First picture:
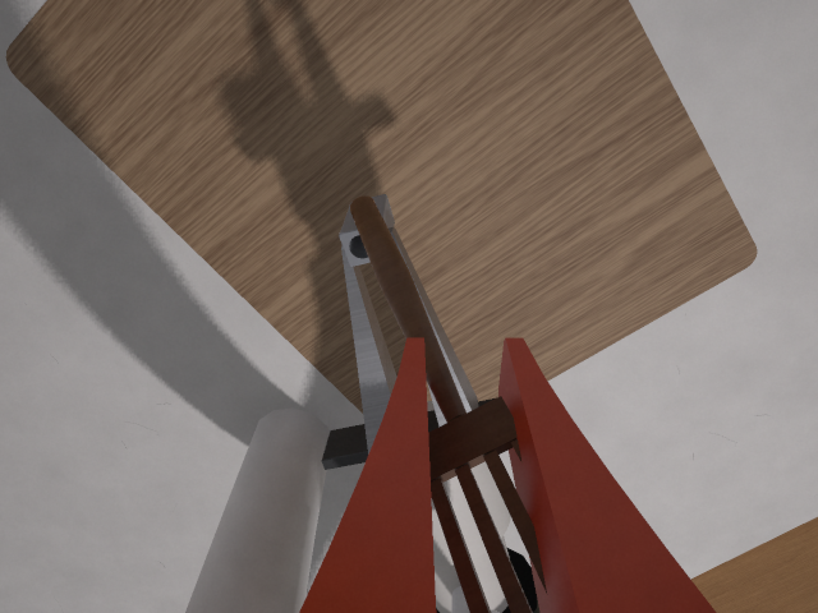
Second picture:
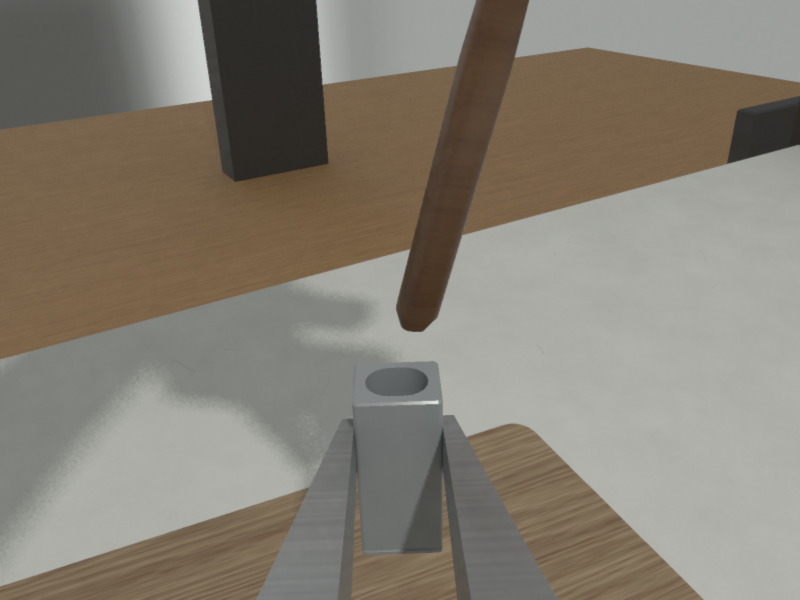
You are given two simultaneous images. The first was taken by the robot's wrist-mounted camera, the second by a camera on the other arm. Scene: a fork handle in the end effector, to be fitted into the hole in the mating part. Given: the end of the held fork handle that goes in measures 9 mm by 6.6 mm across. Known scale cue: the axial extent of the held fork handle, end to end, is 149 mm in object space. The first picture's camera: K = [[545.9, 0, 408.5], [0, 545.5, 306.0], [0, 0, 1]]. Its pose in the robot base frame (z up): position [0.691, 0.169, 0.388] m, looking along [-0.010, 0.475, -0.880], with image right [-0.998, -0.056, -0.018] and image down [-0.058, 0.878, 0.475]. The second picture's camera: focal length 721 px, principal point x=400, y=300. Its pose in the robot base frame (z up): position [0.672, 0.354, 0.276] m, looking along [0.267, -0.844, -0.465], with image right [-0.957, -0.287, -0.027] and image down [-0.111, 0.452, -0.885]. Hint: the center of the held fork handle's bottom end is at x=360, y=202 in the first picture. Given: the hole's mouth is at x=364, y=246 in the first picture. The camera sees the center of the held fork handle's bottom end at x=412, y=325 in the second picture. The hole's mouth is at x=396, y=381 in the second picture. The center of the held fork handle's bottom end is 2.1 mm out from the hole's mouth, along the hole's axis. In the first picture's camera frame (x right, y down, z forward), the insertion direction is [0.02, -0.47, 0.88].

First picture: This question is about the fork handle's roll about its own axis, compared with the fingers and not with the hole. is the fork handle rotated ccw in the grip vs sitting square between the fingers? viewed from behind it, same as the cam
yes

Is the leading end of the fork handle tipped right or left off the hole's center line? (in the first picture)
Left

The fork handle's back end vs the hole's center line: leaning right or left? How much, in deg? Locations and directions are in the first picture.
Right, 15°

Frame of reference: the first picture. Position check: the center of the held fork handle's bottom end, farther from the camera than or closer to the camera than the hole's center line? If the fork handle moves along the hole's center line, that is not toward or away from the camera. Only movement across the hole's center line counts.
Closer

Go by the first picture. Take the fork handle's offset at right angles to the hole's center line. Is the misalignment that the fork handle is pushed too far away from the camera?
No

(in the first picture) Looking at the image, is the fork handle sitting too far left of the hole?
Yes

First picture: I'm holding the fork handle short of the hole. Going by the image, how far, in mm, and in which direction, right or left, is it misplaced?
6 mm, left

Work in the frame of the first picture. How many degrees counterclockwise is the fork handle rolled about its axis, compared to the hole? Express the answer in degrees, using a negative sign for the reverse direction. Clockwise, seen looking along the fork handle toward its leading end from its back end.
10

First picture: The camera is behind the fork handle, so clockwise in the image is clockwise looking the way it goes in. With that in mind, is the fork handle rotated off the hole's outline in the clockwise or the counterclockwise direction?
It's rotated off in the counterclockwise direction.
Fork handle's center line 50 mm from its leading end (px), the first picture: x=389, y=268
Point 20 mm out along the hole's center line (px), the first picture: x=359, y=268
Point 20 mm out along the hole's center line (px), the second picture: x=393, y=286
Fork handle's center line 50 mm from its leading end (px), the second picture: x=476, y=95
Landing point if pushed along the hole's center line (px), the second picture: x=413, y=334
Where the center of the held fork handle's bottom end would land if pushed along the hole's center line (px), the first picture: x=361, y=200

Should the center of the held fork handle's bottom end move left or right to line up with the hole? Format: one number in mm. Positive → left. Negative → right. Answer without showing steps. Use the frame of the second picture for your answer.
4
